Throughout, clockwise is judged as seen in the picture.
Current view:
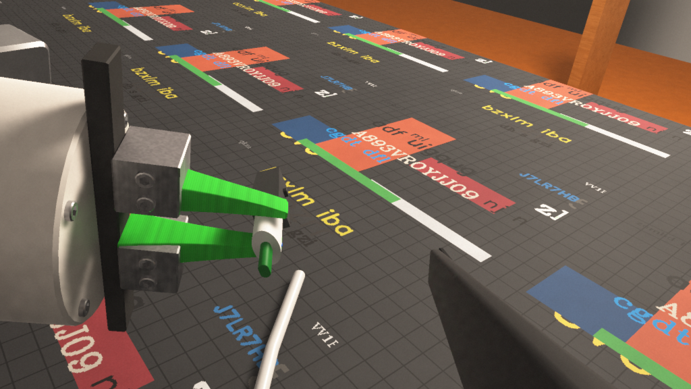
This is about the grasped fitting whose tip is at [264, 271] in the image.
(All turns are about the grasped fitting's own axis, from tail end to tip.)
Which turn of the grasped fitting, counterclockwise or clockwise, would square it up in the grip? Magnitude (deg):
clockwise, 25 deg
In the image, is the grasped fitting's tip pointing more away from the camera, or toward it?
toward
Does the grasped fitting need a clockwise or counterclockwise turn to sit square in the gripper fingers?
clockwise
